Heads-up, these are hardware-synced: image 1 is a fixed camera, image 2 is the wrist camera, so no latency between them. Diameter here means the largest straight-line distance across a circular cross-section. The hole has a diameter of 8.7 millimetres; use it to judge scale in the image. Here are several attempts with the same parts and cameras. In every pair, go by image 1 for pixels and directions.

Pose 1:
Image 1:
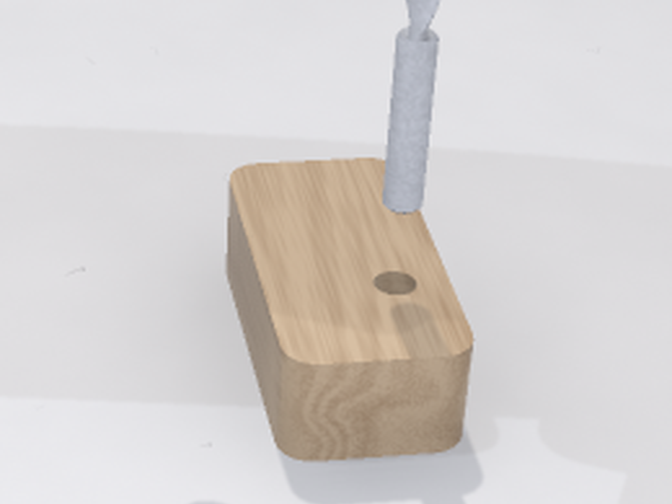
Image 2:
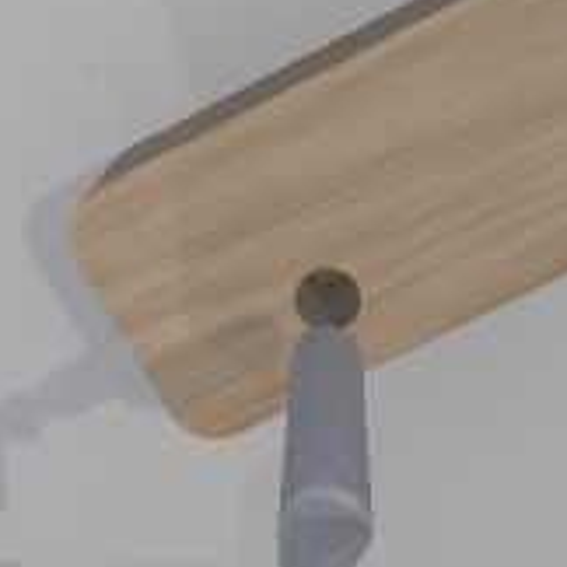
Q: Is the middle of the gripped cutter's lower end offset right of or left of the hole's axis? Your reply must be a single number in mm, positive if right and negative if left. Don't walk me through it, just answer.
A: 0.0

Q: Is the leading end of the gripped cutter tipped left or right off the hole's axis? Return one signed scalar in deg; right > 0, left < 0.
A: 0

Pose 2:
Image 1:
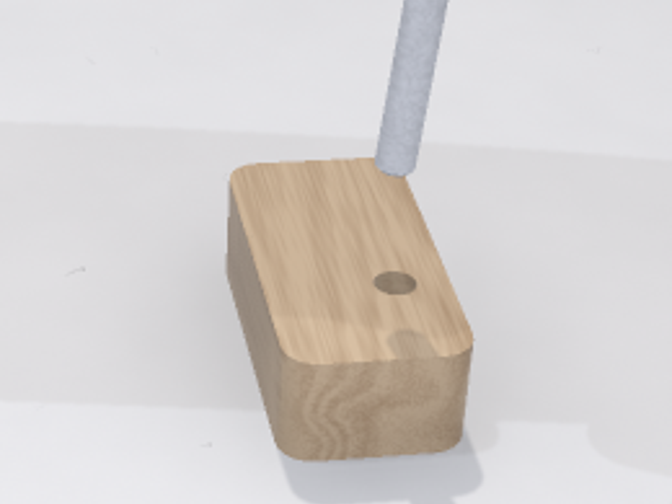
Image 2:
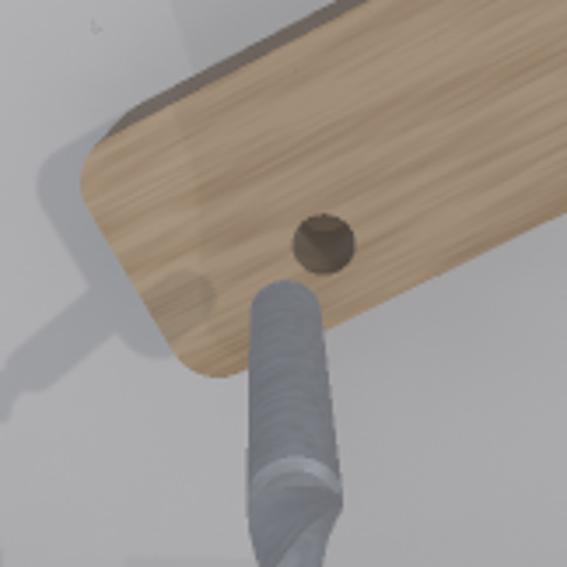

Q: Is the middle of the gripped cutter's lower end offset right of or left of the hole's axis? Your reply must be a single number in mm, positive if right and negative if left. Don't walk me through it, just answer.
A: -2.2

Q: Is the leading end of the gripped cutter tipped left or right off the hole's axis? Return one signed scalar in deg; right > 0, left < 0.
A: -5

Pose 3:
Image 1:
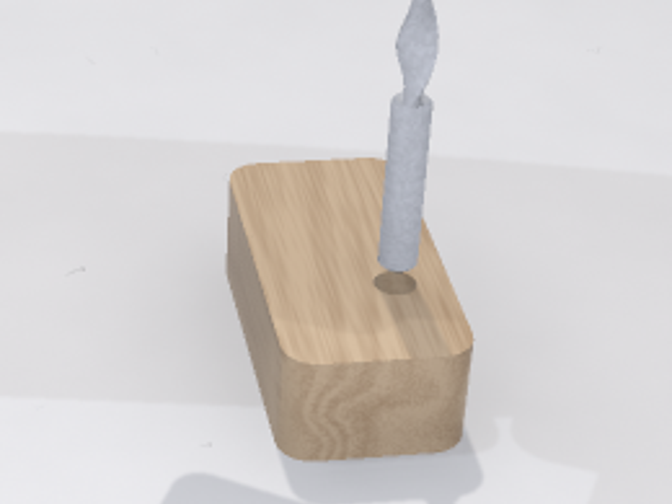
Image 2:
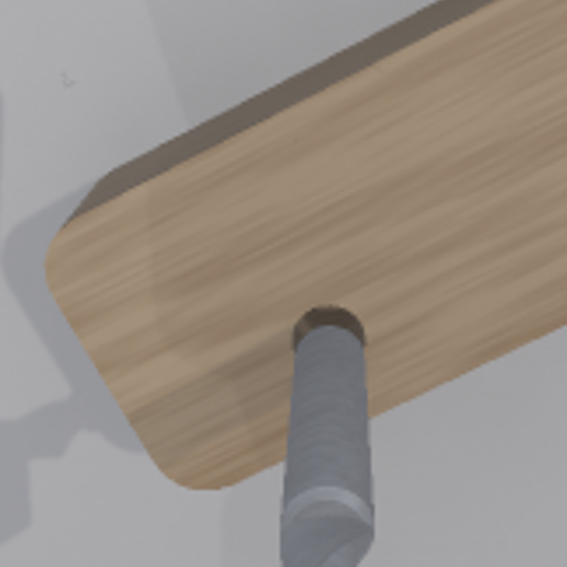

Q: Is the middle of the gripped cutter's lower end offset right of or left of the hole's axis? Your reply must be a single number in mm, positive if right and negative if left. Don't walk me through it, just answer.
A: +0.1

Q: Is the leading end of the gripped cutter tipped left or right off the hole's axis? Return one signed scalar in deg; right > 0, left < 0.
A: 0

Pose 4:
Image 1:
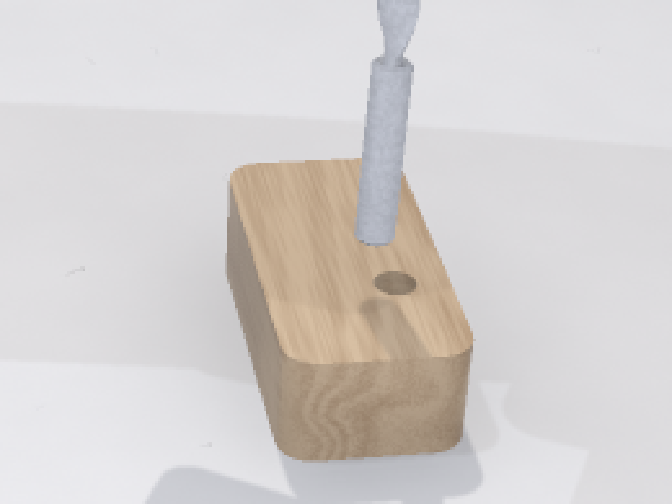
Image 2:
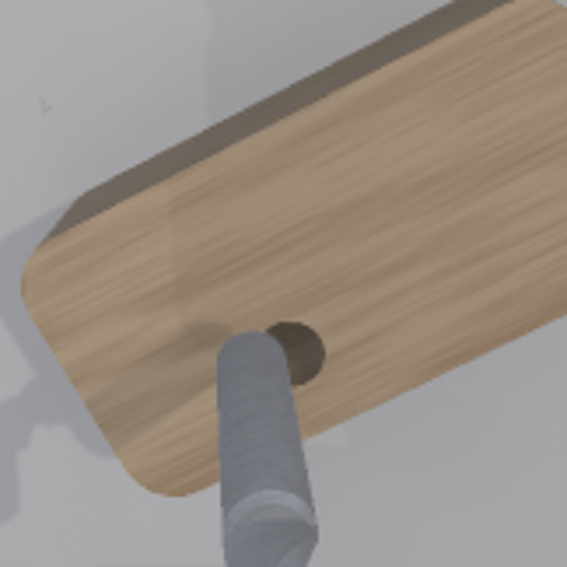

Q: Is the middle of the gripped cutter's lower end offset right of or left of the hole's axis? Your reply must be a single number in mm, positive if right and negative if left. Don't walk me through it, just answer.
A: -4.8

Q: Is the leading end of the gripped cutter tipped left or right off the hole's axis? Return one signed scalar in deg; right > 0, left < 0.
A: -1

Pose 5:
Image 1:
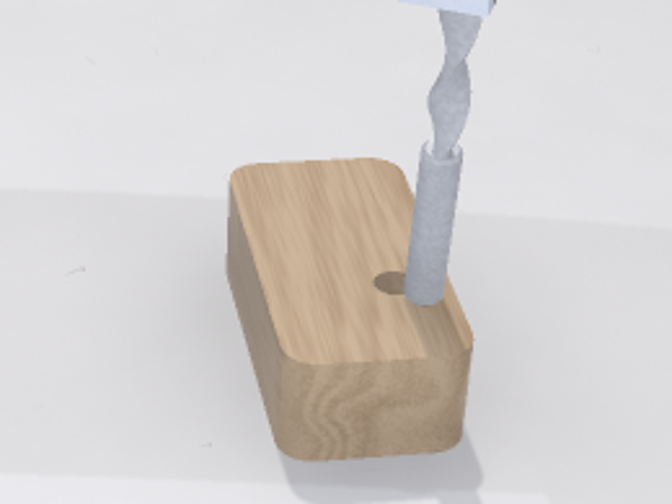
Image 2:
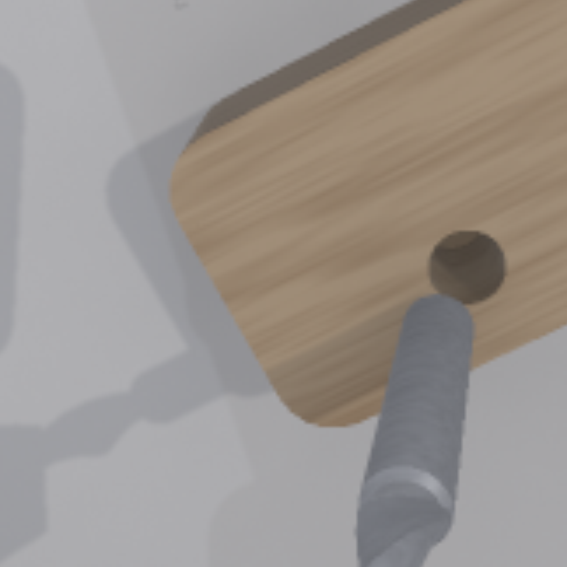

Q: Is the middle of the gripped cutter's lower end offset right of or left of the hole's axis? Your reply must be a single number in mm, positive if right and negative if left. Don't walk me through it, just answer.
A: +5.7

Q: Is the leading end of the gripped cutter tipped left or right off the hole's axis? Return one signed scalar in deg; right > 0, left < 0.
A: -1

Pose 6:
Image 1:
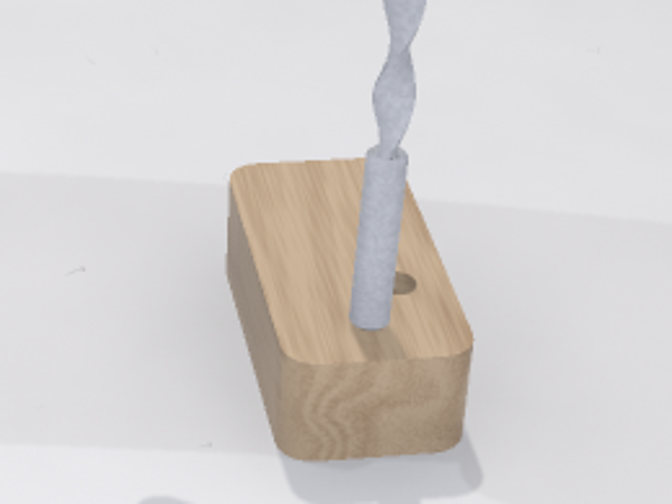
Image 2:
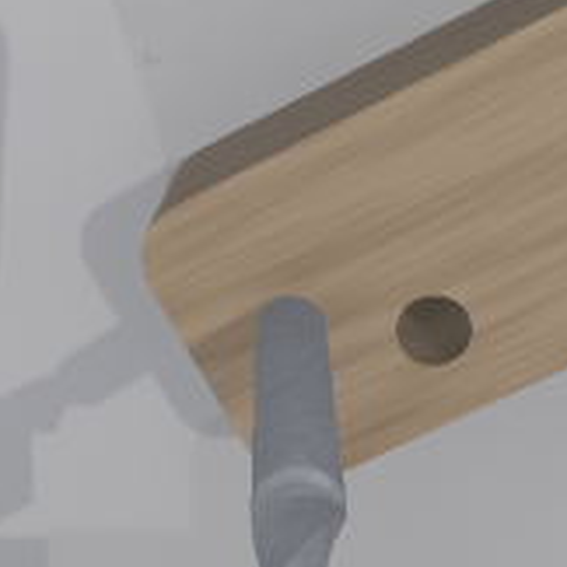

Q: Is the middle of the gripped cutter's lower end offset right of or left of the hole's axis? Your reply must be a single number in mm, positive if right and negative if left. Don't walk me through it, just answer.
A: -4.4

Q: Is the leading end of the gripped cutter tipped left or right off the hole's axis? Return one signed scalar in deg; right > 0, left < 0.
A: -1
